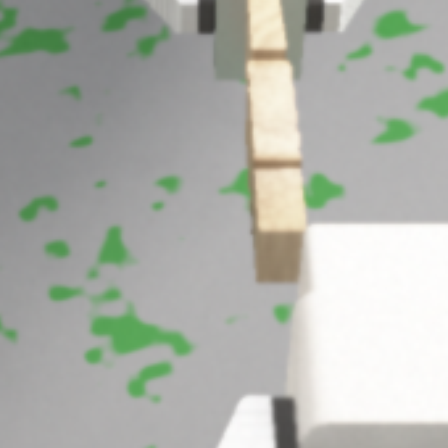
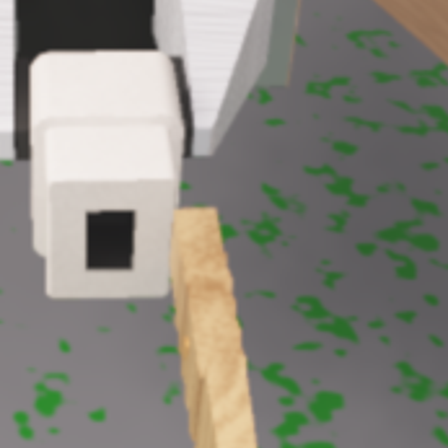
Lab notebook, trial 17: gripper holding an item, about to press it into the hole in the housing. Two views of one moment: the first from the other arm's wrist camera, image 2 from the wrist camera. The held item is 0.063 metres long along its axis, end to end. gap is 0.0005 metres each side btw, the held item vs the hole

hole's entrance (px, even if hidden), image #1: [371, 284]
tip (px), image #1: [280, 257]
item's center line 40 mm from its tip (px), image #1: [260, 27]
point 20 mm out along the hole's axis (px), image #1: [354, 148]
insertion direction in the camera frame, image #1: [0.00, 0.75, -0.66]
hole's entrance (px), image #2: [110, 241]
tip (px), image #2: [191, 233]
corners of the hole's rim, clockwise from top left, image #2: [85, 210], [136, 209], [133, 270], [84, 270]
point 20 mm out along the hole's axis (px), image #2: [120, 360]
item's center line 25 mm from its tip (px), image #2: [217, 399]
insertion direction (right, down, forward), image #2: [-0.01, -0.71, 0.70]
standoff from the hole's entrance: 1.7 mm
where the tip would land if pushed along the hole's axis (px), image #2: [190, 224]
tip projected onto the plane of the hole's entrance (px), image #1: [281, 270]

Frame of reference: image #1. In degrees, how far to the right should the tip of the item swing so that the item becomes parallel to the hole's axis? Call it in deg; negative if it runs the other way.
-0.9

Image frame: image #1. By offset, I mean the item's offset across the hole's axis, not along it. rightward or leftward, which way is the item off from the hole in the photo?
leftward

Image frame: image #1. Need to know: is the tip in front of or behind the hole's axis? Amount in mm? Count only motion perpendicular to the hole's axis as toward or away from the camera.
in front, 3.4 mm

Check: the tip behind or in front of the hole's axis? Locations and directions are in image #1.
in front

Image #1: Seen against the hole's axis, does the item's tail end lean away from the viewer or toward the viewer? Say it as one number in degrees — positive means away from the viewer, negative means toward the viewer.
+3.0

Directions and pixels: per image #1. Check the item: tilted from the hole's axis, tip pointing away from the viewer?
no

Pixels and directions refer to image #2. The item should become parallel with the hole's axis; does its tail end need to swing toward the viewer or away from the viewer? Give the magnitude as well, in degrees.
toward, 3.2 degrees

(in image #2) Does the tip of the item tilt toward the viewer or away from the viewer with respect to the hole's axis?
toward

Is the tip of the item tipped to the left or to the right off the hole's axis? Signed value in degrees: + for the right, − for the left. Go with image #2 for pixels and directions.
0.0
